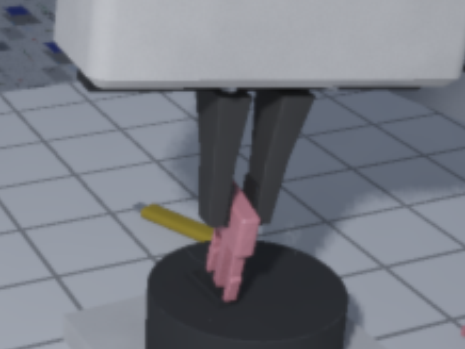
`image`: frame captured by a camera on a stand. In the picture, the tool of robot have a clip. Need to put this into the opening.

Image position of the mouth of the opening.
(211, 283)
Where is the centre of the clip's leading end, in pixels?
(220, 283)
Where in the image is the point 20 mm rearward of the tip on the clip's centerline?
(230, 238)
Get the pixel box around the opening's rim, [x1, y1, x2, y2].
[190, 268, 232, 299]
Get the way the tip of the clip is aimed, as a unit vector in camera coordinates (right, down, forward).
[-0.09, 0.82, 0.56]
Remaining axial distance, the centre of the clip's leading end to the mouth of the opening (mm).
4 mm
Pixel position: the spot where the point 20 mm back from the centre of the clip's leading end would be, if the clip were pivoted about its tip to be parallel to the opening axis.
(224, 232)
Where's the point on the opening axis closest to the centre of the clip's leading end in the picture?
(211, 274)
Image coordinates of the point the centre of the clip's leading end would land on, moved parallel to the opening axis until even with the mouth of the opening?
(220, 292)
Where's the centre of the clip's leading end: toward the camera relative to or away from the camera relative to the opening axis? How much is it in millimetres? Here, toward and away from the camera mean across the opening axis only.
toward, 6 mm
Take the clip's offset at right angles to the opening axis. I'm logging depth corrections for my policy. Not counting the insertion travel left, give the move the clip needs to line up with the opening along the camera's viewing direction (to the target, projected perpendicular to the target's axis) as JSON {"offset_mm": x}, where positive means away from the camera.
{"offset_mm": 6}
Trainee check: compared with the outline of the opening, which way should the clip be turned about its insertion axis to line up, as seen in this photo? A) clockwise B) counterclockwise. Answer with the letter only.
B
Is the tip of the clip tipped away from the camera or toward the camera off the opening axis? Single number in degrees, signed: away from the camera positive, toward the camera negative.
10
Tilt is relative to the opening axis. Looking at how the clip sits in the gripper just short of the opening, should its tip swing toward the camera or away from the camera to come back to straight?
Its tip should swing 10° toward the camera.
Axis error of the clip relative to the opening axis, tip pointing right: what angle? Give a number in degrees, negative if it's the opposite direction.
-6
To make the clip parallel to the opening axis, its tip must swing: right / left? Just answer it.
right
